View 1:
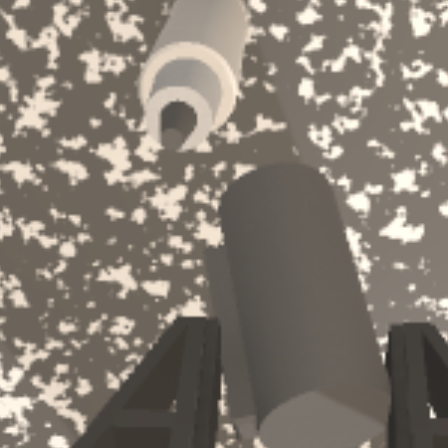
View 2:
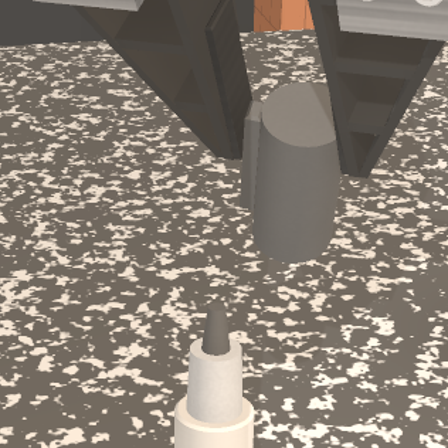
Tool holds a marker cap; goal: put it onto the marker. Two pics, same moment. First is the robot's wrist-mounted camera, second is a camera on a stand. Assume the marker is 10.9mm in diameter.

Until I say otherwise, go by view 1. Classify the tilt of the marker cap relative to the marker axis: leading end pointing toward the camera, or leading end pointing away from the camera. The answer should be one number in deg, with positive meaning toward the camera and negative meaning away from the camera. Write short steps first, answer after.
Leading end at (275, 202)
20 mm back along its center line: (309, 344)
If it were straight, that would be at (274, 285)
The difference has a component of 63.8 px away from the camera
At about 8.67 px/mm, that's 63.8 / 8.67 = 7.4 mm
Its rear end leans asin(7.4 / 20) = 22° that way, so its leading end points toward the camera
So: 22

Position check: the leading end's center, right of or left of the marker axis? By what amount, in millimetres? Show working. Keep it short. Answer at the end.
Leading end at (275, 202), marker at (171, 140)
Gap along the axis ≈ 17.9 mm
Pushed straight on, it lands at (277, 148)
Its miss has a component of 105.4 px right
Scale that way ≈ 7.45 px/mm
Offset = 105.4 / 7.45 = 14.1 mm
So: right, 14.1 mm

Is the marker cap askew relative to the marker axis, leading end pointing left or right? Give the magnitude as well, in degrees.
left, 15 degrees
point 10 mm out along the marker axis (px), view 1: (162, 167)
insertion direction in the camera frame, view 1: [-0.02, -0.40, 0.92]
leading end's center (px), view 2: (291, 233)
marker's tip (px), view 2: (216, 306)
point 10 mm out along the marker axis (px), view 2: (217, 257)
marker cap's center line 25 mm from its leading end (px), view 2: (303, 132)
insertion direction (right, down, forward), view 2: [0.00, 0.85, 0.52]
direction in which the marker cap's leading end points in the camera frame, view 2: [0.01, 0.53, 0.85]
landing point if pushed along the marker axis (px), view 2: (286, 324)
